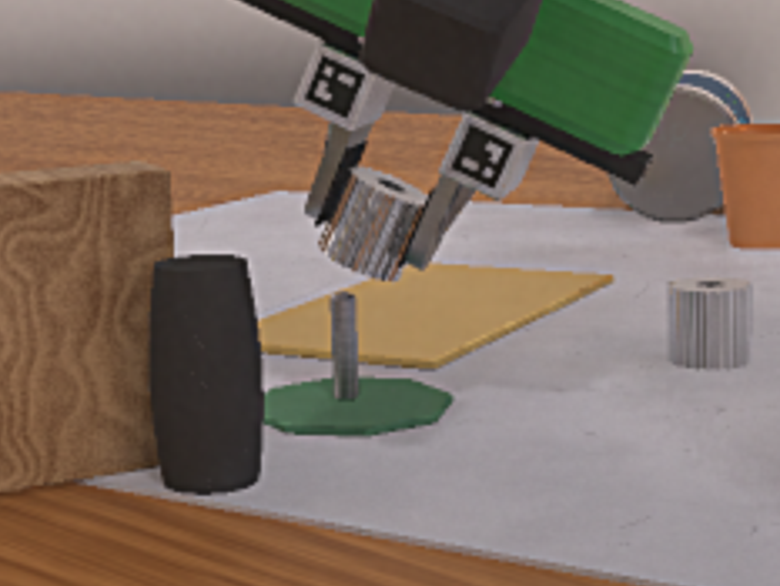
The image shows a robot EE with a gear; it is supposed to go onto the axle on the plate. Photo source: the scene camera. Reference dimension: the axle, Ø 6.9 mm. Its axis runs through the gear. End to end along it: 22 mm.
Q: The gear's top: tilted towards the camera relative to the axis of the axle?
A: yes
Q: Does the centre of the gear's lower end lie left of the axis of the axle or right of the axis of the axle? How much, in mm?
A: right, 4.4 mm
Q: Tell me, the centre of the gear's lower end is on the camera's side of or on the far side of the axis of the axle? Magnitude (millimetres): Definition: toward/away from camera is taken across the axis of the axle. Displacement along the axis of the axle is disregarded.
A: Hard to tell from this view: probably between 8.0 mm to the camera's side and 11.0 mm to the far side. I'd look again from closer, or from another side.
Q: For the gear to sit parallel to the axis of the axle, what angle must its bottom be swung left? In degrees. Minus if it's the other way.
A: -24.7
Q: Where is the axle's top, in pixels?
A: (342, 293)
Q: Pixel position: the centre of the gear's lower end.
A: (358, 261)
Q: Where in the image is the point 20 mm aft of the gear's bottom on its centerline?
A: (388, 193)
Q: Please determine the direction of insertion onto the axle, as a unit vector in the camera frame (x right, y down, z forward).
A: [0.04, 0.98, 0.18]
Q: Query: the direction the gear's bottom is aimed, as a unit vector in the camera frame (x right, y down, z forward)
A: [-0.38, 0.88, 0.27]
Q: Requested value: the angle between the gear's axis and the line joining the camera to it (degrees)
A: 74.7 deg
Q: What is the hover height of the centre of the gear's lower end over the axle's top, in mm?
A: 8.3 mm
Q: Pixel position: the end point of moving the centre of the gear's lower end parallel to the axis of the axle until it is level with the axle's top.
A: (359, 292)
